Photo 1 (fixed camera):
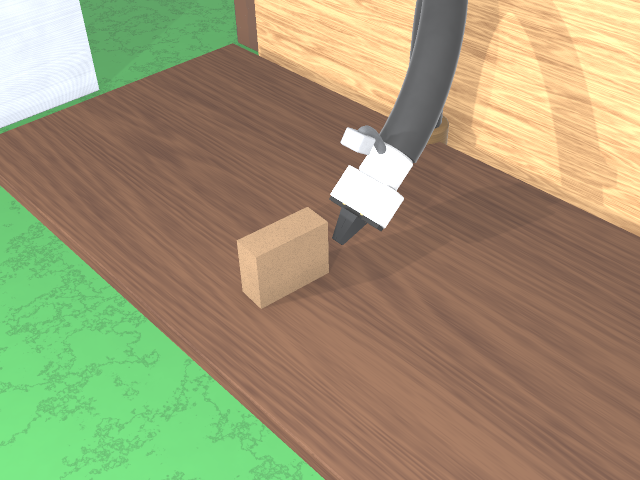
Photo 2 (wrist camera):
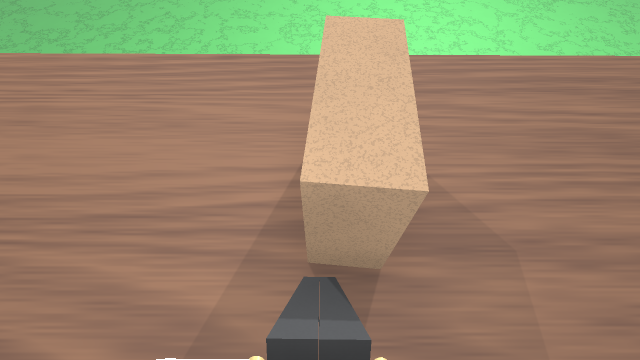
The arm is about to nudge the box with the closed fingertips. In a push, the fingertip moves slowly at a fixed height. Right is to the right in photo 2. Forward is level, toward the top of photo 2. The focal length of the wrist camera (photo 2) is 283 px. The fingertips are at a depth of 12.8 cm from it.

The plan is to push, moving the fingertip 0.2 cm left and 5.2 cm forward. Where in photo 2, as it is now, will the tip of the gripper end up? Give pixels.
(315, 190)

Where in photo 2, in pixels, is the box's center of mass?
(354, 145)

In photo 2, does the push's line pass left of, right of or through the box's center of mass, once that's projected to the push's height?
Left of it

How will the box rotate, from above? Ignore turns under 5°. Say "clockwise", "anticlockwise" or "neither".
clockwise

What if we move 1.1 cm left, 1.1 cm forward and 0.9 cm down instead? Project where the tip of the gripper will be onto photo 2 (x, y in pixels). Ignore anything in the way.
(297, 268)

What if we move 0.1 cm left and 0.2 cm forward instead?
(317, 282)

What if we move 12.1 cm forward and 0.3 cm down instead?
(319, 108)
